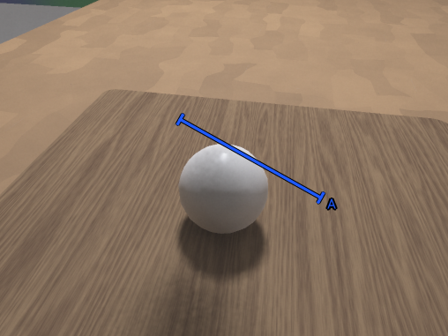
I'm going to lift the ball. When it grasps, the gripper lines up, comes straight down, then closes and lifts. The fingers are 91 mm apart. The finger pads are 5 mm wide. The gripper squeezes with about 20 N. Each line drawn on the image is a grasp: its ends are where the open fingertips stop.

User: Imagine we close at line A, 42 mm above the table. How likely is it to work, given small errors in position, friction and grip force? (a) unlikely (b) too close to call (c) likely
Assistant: a
